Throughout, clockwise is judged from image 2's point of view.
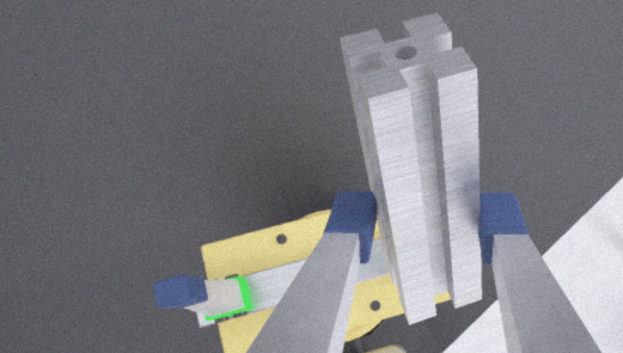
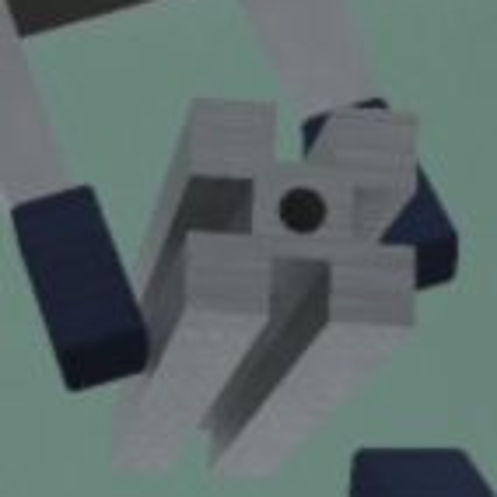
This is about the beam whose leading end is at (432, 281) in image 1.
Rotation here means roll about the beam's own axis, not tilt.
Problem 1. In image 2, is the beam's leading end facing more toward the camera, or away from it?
Toward
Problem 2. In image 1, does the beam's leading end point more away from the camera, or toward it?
Away
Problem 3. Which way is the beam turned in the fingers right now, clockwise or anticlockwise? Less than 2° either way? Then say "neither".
Clockwise
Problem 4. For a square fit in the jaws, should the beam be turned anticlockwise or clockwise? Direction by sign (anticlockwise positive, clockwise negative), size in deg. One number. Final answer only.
20
